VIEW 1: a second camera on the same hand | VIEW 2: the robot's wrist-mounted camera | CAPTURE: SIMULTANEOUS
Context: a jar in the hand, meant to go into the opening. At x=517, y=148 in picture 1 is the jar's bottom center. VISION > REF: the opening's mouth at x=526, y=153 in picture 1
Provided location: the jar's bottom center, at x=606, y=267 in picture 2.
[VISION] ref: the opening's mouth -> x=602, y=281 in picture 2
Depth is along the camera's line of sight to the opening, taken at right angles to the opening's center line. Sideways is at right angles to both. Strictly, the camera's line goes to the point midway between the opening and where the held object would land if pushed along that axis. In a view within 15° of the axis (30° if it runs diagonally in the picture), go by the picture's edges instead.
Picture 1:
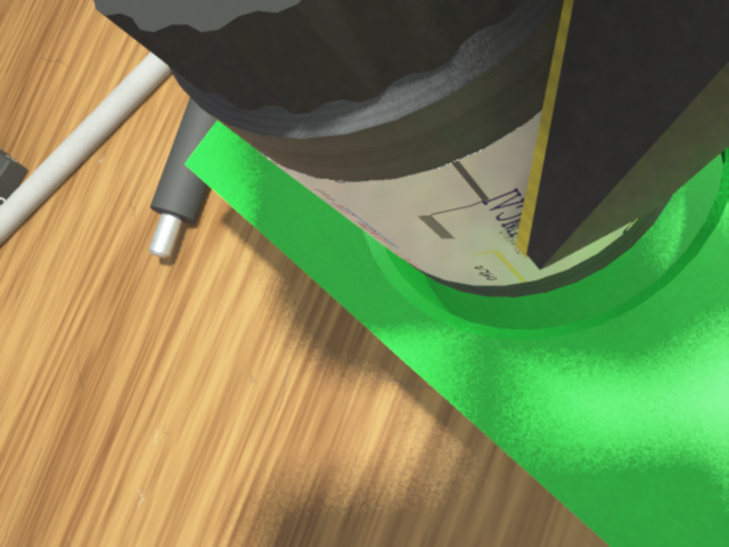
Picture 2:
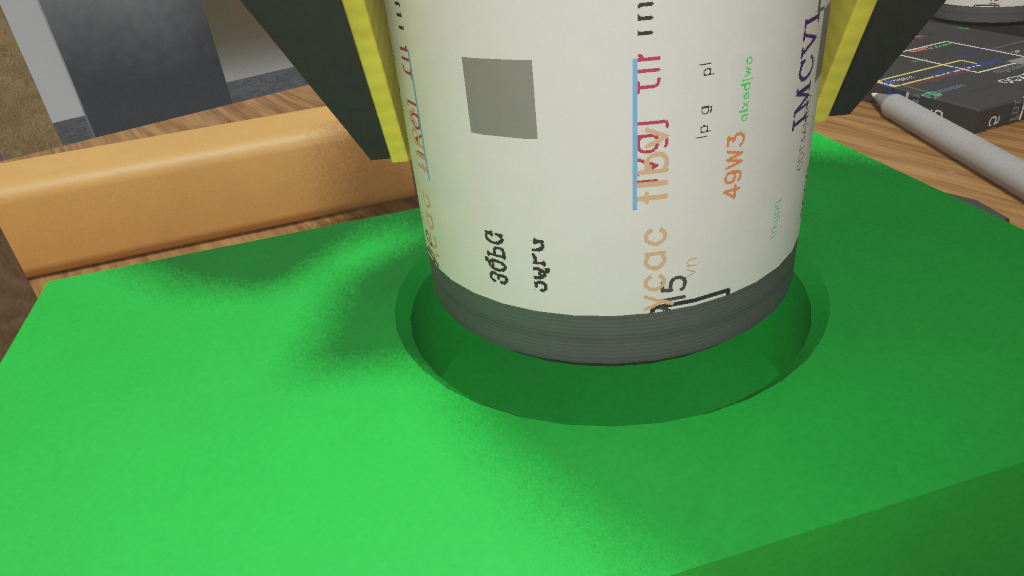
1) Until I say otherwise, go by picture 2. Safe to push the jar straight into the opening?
Yes. It's lined up and straight, so push it straight in.
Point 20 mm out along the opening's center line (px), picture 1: x=489, y=91
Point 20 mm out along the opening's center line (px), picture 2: x=599, y=152
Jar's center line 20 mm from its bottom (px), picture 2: x=603, y=136
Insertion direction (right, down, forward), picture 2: [0.09, 0.85, 0.52]
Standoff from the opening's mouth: 0.20 cm
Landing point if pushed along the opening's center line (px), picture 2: x=606, y=278
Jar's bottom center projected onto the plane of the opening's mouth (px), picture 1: x=521, y=153
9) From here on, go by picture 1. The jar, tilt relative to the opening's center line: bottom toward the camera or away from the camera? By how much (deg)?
0.0°
